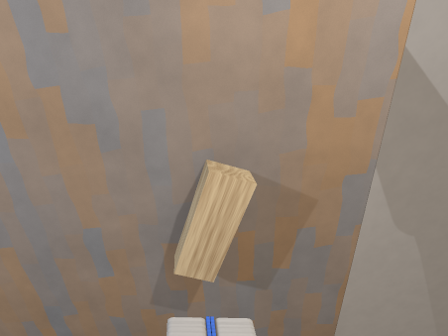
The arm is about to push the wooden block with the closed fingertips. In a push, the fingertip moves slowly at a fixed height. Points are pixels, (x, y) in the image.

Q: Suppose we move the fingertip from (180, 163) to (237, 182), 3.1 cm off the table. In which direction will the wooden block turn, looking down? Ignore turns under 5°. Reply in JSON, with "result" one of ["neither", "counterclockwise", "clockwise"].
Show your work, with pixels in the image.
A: In the image, it goes mostly right.
The center of mass is at (210, 224). Projected to the push's height, it's at (211, 230).
The push's line passes above the center of mass.
Pushing right, above the center of mass, turns it clockwise.
Answer: {"result": "clockwise"}
